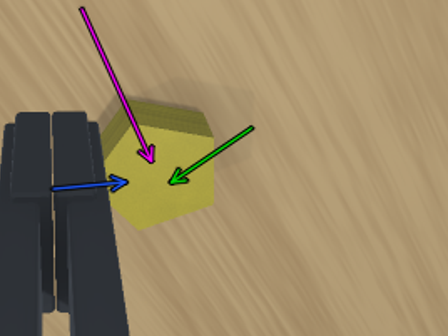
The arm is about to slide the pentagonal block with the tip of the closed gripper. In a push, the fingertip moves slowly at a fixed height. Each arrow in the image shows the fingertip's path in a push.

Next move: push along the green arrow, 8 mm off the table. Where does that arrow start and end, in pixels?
From [251, 128] to [171, 182]

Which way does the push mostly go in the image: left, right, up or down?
left

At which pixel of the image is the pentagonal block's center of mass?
[153, 163]

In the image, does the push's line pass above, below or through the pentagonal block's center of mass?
Below it

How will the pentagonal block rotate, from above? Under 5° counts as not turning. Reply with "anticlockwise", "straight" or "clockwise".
clockwise
